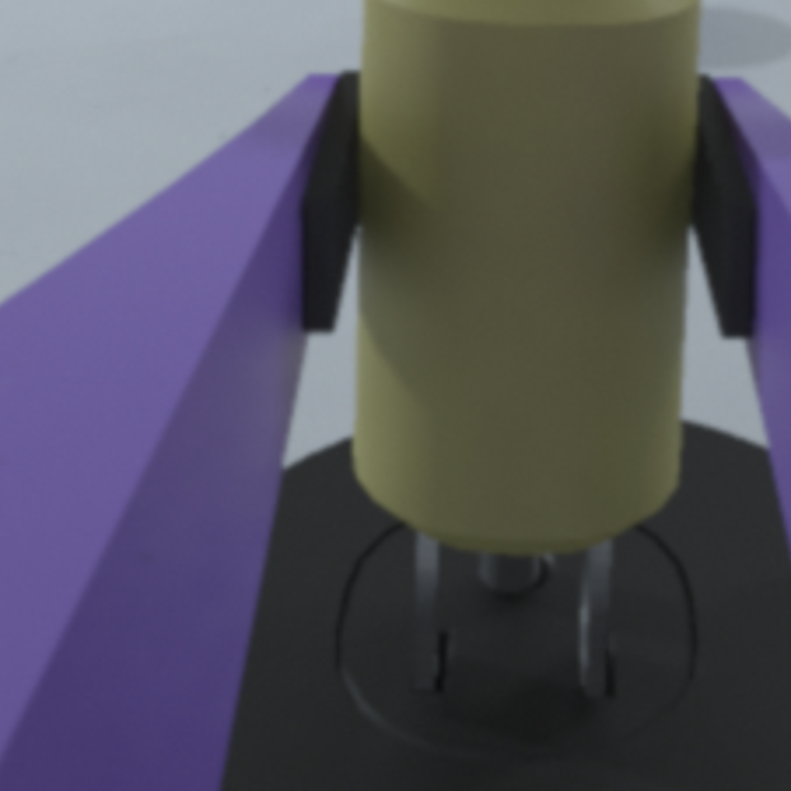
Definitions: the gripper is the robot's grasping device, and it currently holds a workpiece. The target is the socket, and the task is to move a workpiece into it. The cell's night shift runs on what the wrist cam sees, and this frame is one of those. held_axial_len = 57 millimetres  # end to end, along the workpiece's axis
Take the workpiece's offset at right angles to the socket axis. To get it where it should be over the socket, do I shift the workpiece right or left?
right

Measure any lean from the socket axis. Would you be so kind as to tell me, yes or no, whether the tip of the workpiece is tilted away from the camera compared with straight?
No

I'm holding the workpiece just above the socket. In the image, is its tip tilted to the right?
No

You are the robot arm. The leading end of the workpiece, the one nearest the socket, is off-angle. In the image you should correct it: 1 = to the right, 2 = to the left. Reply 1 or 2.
1

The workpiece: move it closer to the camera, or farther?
Farther

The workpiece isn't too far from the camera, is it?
No, it isn't.
